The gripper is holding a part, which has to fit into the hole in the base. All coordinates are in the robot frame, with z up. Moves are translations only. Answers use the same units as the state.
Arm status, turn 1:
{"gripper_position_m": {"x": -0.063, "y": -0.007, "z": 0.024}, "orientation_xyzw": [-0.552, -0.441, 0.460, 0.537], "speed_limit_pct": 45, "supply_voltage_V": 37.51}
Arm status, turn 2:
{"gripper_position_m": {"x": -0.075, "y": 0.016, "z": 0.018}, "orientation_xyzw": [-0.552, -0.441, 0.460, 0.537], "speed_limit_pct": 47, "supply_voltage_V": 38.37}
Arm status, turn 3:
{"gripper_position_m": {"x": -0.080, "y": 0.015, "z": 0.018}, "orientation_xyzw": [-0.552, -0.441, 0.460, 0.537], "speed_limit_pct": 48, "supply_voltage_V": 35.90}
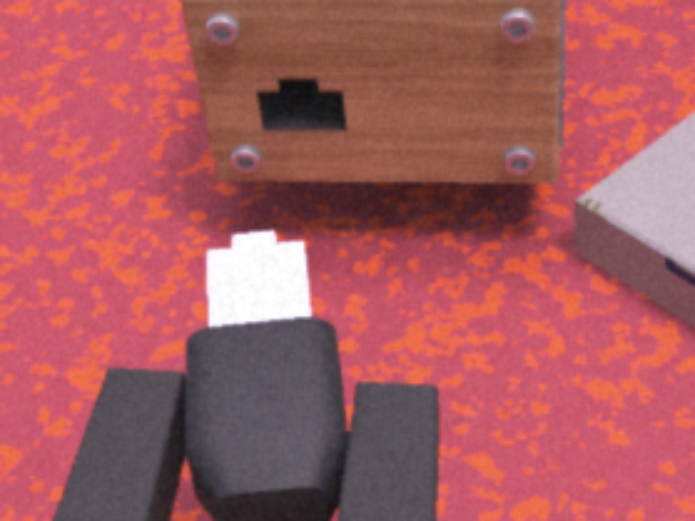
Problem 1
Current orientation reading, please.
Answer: [-0.552, -0.441, 0.460, 0.537]
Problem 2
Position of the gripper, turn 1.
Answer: {"x": -0.063, "y": -0.007, "z": 0.024}
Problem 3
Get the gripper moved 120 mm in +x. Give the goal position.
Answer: {"x": 0.040, "y": 0.015, "z": 0.018}
